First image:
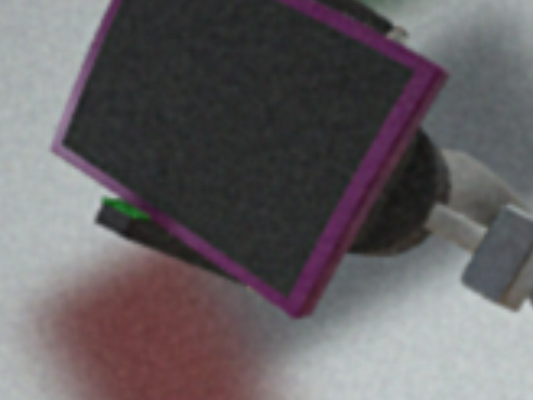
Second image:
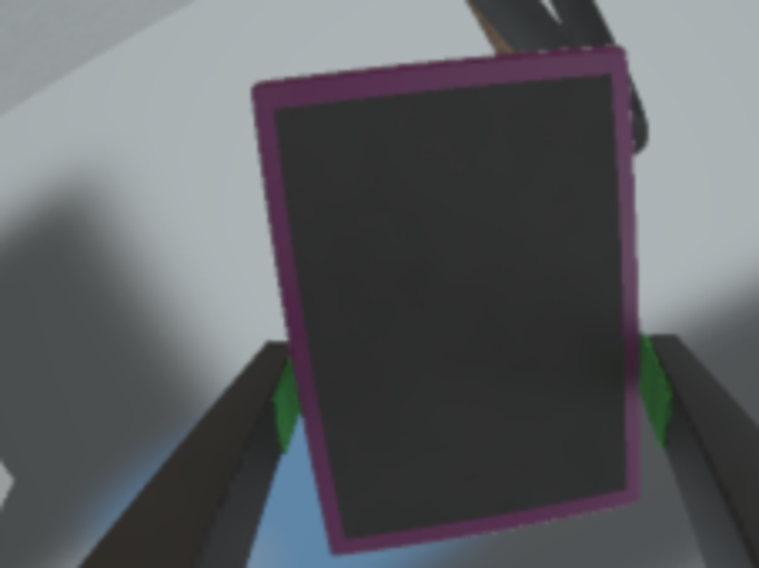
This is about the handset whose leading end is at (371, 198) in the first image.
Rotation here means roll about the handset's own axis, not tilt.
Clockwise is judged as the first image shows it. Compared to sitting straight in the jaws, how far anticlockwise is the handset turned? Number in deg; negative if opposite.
+10
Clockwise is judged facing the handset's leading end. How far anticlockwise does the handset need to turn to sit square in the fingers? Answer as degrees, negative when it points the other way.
-10
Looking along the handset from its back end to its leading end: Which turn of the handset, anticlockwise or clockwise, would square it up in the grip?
anticlockwise
